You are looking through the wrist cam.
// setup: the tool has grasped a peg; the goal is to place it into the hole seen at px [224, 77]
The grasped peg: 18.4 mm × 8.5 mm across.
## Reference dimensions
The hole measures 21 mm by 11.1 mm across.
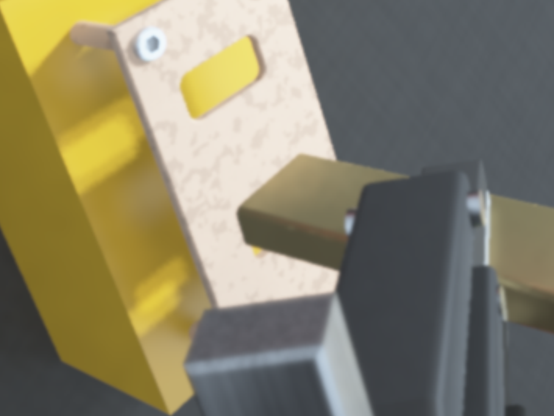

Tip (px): [275, 197]
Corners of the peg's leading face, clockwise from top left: [234, 209], [303, 149], [313, 187], [246, 249]
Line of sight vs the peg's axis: 50°
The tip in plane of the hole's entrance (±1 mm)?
No
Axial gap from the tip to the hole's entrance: 33.5 mm
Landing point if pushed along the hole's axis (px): [160, 166]
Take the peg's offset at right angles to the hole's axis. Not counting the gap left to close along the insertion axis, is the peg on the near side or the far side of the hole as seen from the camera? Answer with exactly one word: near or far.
near
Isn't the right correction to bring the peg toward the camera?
No
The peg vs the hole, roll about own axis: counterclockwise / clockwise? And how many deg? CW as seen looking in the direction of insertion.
0°
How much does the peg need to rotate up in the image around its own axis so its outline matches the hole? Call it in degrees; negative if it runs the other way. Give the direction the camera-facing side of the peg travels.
0
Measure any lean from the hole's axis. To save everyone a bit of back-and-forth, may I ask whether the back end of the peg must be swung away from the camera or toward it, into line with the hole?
Toward
